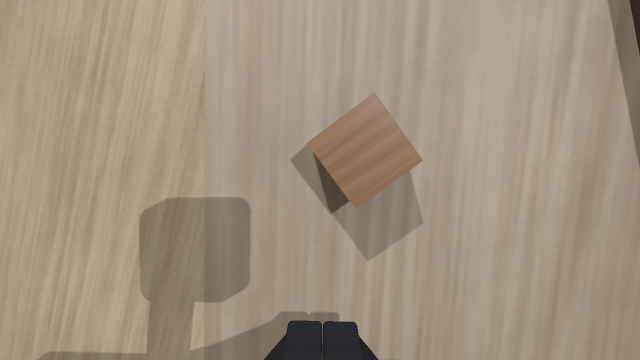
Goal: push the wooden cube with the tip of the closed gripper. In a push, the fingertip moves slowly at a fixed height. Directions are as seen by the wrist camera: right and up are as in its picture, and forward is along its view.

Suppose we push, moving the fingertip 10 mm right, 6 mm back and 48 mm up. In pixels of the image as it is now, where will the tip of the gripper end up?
[355, 187]

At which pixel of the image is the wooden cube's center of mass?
[361, 150]

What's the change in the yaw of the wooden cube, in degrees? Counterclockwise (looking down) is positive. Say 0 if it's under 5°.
0

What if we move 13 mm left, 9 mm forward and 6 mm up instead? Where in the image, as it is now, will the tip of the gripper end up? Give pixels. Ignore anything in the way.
[285, 308]

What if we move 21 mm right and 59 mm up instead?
[387, 150]

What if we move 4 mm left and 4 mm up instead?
[308, 324]
